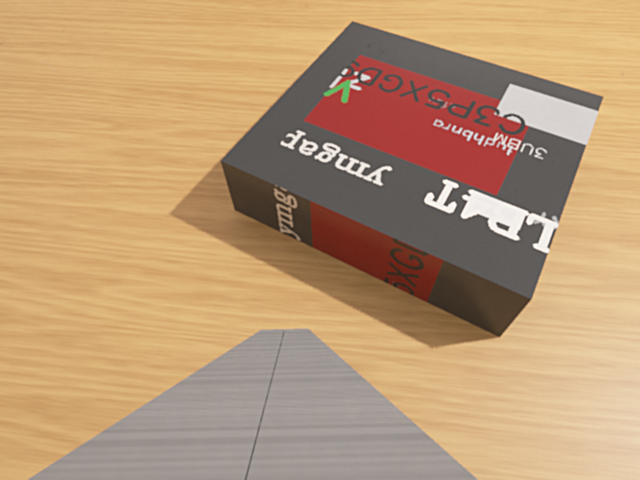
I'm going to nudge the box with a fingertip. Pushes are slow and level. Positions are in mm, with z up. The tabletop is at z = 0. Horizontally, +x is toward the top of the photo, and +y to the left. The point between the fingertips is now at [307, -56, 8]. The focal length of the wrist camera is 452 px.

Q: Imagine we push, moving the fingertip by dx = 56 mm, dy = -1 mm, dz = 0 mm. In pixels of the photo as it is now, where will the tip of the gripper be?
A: [295, 183]

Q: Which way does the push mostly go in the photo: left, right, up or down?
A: up

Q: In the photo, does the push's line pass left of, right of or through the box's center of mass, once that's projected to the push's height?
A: Left of it

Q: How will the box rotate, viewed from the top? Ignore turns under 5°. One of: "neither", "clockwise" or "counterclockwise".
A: clockwise

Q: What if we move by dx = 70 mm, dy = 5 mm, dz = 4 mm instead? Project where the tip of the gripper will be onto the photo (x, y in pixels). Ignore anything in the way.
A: [279, 144]

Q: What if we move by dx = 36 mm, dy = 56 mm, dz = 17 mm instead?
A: [79, 201]

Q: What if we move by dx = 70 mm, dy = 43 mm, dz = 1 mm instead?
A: [168, 152]

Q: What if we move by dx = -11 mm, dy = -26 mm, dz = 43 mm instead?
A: [418, 319]
